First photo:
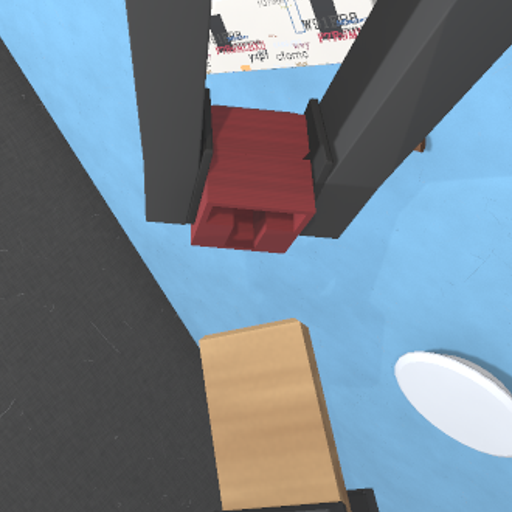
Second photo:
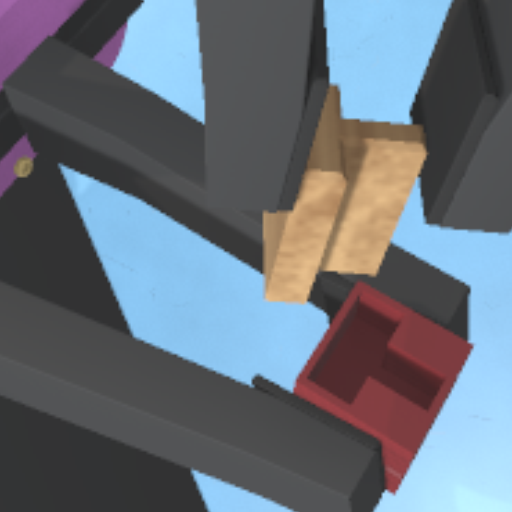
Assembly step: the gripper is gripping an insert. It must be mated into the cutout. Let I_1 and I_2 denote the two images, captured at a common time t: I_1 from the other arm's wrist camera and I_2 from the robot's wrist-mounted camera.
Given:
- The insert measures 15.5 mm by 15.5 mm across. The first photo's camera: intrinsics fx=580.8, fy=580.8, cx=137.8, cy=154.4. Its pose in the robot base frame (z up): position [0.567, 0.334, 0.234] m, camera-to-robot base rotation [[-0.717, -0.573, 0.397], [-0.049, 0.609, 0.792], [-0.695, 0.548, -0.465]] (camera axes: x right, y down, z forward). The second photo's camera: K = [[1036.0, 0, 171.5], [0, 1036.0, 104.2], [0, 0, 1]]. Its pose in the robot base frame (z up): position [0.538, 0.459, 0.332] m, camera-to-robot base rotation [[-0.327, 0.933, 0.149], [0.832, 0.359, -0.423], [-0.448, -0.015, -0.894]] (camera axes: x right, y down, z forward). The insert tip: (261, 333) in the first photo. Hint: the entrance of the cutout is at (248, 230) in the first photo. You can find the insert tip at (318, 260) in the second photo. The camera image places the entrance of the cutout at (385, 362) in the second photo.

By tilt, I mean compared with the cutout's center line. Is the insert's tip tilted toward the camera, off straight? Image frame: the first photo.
Yes.

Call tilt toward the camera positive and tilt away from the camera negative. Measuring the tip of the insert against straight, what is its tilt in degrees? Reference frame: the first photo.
+5°

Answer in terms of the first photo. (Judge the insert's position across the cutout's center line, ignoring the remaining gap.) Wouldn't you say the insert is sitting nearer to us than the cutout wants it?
Yes

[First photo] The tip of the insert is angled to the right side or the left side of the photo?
It is angled to the left side.

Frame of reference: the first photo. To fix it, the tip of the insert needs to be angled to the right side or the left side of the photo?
It needs to be angled to the right side.

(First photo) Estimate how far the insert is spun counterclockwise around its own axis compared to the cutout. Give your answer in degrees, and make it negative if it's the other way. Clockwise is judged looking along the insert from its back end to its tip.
32

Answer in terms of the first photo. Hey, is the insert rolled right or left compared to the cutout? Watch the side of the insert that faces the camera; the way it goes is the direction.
Left
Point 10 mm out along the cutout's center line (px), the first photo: (250, 278)
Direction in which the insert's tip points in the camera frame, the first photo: [-0.10, -0.87, 0.48]
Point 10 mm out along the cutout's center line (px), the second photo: (393, 337)
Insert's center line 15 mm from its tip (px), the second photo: (340, 195)
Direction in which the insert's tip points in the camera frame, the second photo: [-0.08, 0.67, 0.74]
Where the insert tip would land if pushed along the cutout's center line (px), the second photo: (307, 329)
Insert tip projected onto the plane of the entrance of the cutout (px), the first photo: (255, 199)
